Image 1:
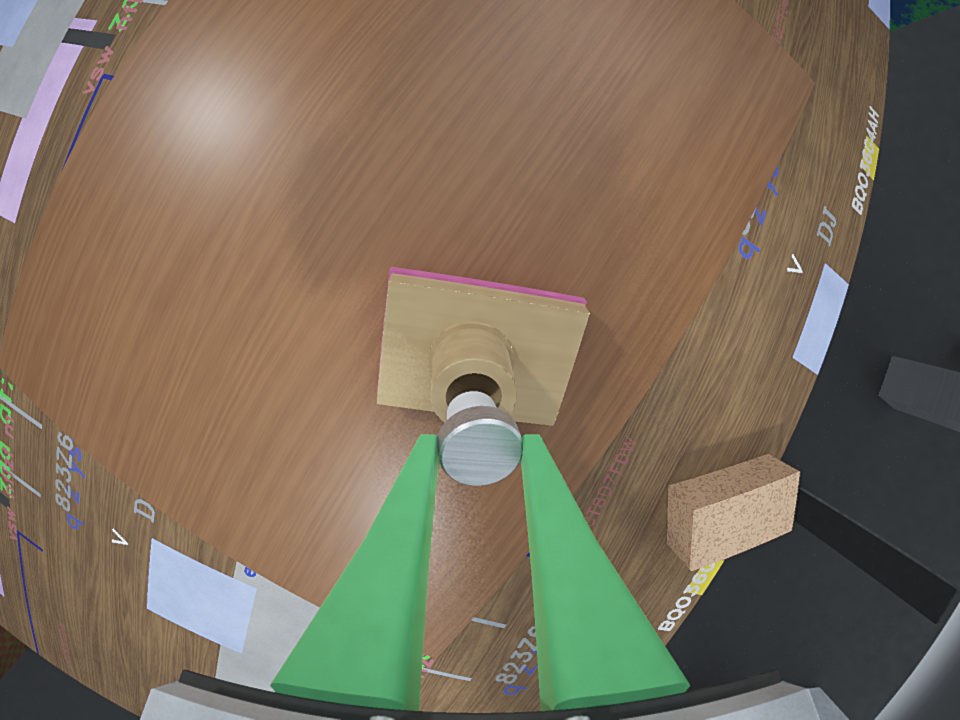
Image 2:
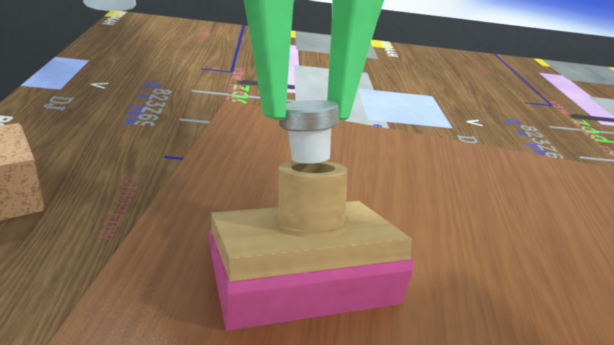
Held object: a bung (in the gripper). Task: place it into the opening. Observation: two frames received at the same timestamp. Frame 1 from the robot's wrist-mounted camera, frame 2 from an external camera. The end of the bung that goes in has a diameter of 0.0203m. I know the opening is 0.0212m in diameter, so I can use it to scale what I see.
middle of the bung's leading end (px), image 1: (471, 412)
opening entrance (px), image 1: (473, 397)
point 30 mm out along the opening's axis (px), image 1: (477, 448)
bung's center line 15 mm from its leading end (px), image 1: (477, 436)
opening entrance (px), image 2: (313, 167)
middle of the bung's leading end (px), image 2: (311, 157)
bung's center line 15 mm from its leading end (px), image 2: (309, 127)
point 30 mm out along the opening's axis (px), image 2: (314, 104)
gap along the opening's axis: 3.9 mm
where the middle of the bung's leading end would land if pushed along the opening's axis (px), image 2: (310, 165)
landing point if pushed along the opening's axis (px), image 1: (471, 406)
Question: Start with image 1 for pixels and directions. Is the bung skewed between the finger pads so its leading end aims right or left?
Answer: left
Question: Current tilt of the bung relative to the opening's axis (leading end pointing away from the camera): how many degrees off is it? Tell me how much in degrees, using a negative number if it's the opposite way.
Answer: 0.9
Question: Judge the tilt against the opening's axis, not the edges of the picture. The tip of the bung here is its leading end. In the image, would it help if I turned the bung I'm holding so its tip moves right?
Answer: Yes
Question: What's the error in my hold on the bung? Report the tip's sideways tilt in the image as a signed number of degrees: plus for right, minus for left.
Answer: -5.8°
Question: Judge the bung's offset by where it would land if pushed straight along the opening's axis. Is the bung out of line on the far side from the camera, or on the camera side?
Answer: On the far side from the camera, 4.1 mm.
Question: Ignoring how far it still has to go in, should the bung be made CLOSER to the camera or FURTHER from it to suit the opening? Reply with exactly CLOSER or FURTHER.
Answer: CLOSER
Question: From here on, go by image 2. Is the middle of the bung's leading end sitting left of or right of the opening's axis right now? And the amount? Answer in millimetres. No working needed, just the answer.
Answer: 1.2 mm left
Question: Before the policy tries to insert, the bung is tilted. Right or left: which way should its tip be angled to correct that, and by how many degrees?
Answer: Left, 4.4 degrees
